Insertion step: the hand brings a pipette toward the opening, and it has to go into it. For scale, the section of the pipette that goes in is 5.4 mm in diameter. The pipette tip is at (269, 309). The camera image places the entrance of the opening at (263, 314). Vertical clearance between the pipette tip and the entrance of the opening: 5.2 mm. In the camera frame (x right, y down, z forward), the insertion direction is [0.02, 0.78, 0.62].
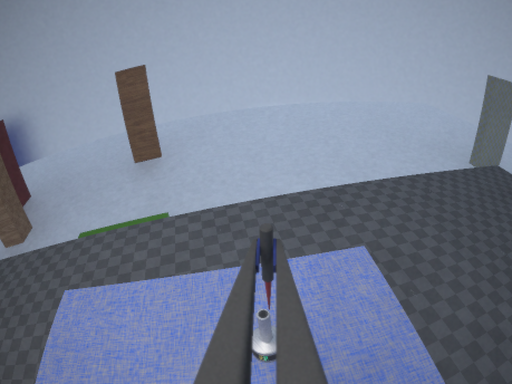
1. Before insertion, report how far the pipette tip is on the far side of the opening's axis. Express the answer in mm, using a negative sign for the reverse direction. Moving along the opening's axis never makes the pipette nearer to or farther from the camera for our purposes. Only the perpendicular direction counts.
0.0
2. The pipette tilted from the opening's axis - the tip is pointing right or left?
Left
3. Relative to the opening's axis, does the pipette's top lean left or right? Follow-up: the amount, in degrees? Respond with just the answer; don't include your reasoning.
2° right
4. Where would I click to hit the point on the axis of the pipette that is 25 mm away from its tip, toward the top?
(268, 288)
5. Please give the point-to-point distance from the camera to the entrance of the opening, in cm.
23.0 cm
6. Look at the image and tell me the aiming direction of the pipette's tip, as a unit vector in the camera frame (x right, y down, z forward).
[-0.02, 0.79, 0.62]
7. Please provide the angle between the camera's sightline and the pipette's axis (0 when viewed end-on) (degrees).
37
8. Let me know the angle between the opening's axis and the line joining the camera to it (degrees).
36
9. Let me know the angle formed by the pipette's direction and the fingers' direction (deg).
90
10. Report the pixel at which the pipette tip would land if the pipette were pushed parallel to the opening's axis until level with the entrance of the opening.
(269, 313)
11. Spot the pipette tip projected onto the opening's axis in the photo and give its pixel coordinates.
(262, 310)
